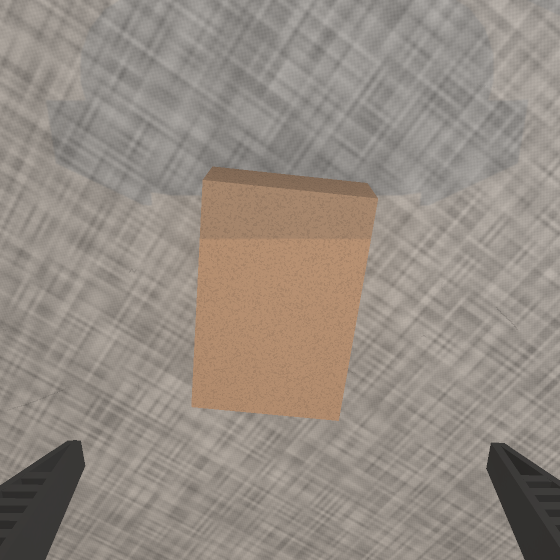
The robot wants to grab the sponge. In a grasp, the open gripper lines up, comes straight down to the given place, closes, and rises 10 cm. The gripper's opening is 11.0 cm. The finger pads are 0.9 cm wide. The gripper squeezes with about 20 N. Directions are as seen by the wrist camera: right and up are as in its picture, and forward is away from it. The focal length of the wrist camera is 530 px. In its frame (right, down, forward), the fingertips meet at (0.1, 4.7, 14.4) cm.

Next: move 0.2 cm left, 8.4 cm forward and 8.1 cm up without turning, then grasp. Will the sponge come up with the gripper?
Yes.

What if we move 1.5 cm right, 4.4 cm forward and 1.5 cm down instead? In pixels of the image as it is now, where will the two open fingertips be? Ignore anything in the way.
(171, 455) and (482, 457)

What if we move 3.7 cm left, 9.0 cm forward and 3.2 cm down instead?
(74, 460) and (324, 461)

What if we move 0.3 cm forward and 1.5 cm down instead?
(86, 503) and (484, 506)

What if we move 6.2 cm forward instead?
(142, 401) and (425, 402)
